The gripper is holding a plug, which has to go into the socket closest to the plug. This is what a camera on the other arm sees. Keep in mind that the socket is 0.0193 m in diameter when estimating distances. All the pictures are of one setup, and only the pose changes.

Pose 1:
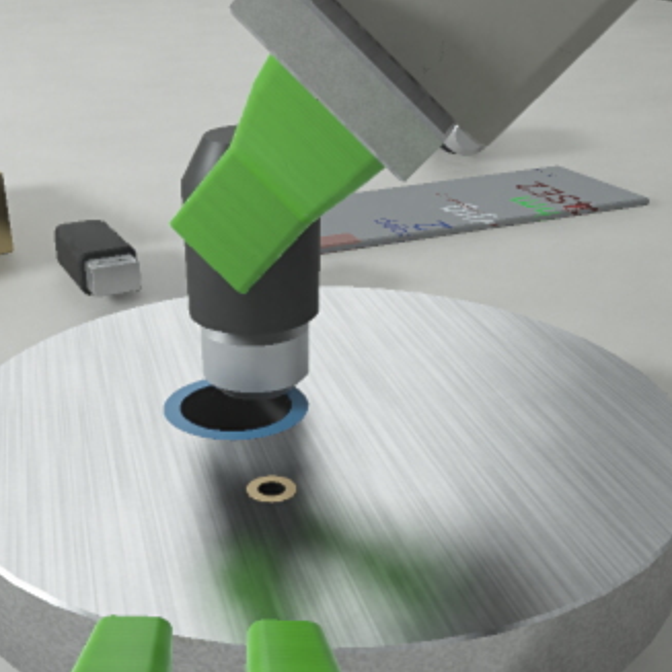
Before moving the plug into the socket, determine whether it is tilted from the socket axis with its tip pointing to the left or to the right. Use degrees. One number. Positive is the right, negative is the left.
0

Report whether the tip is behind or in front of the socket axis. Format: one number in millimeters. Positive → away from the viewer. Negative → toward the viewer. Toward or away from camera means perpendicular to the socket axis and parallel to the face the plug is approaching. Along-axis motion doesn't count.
7.1

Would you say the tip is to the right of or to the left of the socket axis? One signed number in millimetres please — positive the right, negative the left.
3.7

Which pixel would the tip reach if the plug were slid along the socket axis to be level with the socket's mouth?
[256, 387]

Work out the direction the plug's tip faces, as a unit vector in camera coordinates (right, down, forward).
[0.04, 0.87, 0.49]

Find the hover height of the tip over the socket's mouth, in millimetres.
0.7

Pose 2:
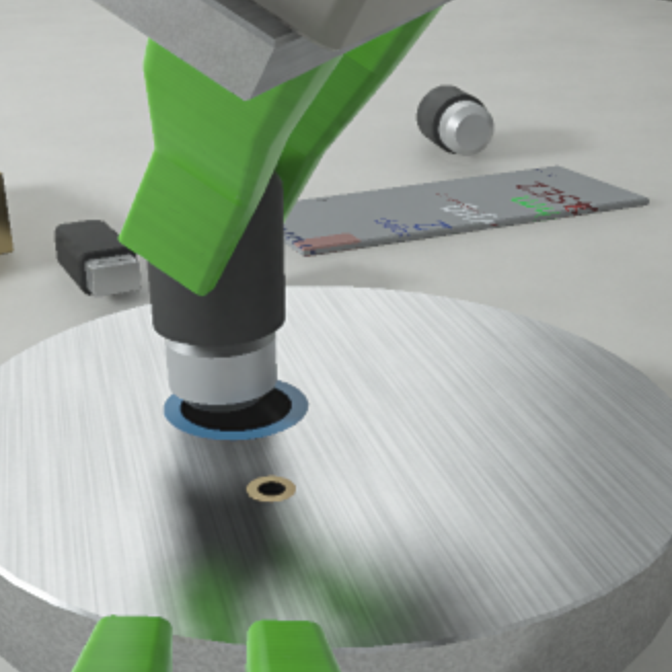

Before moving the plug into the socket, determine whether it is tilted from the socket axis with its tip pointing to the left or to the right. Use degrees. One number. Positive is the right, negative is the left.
1

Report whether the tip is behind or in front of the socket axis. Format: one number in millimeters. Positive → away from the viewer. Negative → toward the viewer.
2.9

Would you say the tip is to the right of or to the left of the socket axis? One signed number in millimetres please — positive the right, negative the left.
-2.1

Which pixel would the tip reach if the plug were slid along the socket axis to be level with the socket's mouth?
[223, 398]

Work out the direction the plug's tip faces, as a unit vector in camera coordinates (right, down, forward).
[0.05, 0.87, 0.49]

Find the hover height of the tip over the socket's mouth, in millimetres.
0.7

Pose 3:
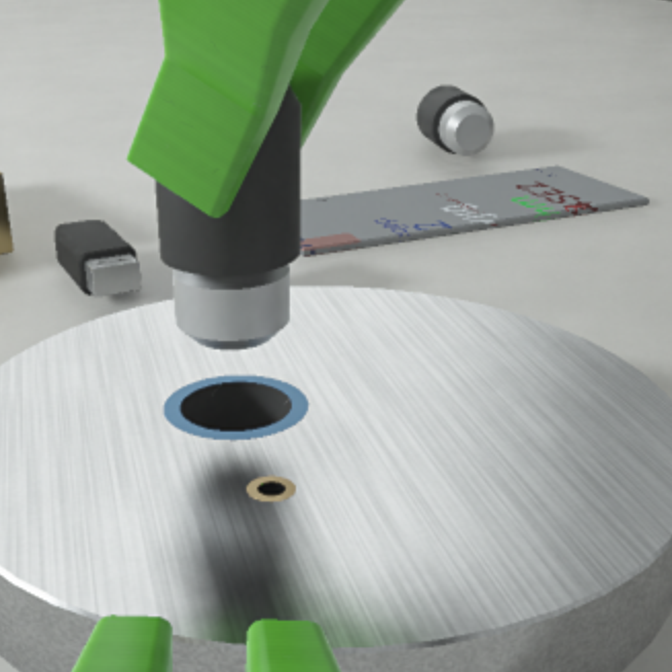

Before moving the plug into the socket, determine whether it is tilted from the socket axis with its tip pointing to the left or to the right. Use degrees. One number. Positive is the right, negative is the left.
0

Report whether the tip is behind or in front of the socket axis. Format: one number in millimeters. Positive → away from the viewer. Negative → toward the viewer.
0.0

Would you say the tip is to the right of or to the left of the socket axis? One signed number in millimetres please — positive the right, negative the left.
0.0

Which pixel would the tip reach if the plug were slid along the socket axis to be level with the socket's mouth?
[235, 405]

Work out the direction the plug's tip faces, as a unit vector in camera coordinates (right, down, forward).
[0.03, 0.87, 0.48]

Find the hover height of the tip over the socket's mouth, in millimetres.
13.1
